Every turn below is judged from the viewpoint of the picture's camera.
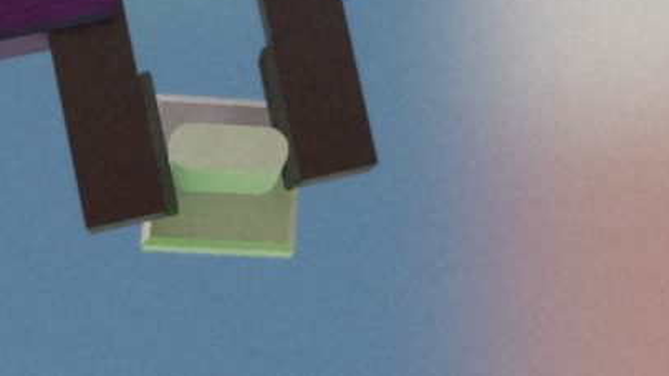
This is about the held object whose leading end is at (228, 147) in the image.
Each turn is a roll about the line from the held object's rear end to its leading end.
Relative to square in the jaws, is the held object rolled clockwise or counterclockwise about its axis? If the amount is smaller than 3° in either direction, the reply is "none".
Clockwise
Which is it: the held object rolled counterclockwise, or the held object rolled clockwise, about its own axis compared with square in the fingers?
Clockwise
